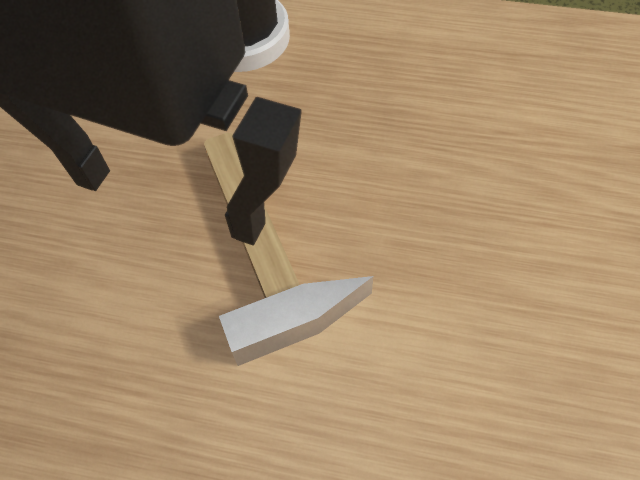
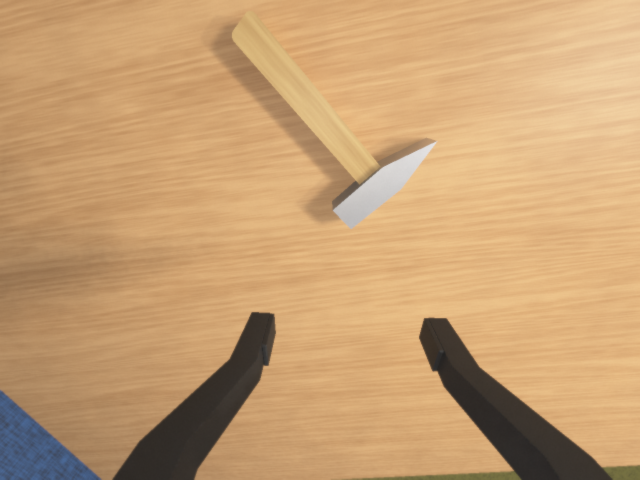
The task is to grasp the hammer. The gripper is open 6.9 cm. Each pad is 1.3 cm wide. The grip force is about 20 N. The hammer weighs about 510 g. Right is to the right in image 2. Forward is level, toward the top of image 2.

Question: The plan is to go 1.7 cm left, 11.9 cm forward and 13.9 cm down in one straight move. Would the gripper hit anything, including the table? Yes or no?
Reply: No
